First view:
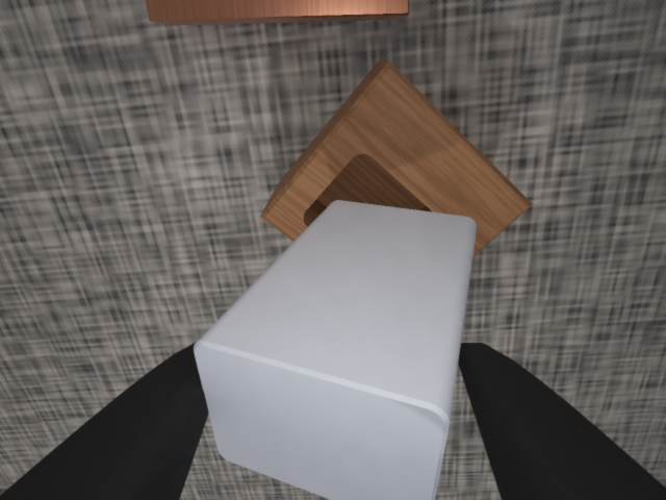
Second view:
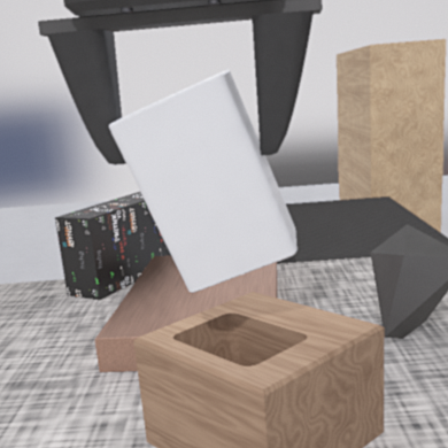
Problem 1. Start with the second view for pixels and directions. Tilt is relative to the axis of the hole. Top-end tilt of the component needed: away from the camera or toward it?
The top end needs tilting 2° away from the camera.
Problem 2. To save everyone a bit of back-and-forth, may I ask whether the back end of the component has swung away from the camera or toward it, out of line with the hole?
Toward
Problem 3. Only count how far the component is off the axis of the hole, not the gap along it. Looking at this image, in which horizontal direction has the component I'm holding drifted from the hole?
To the right.
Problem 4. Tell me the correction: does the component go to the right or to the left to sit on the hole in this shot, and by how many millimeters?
To the left, 5 millimeters
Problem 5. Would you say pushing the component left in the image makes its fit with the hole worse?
No
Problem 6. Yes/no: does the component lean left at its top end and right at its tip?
yes
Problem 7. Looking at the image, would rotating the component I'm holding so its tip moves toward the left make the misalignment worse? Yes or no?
No
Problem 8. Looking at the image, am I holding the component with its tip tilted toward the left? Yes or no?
No
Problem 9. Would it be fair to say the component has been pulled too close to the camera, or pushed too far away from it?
pushed
